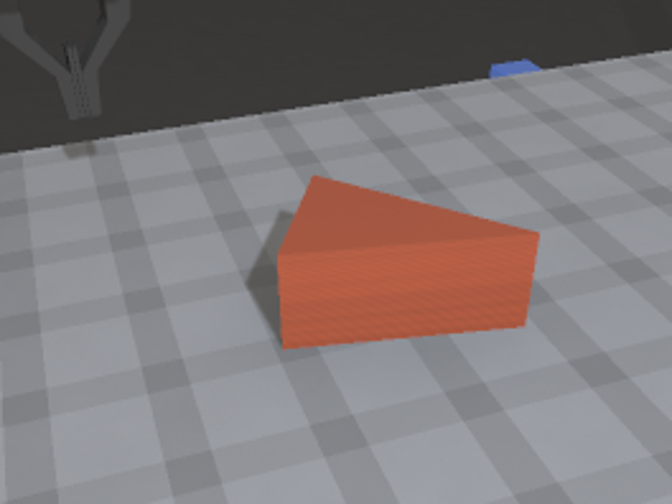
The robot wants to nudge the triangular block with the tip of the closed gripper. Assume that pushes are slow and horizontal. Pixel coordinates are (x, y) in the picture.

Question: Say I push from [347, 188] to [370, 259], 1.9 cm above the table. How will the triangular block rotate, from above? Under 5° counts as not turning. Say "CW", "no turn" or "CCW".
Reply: CCW
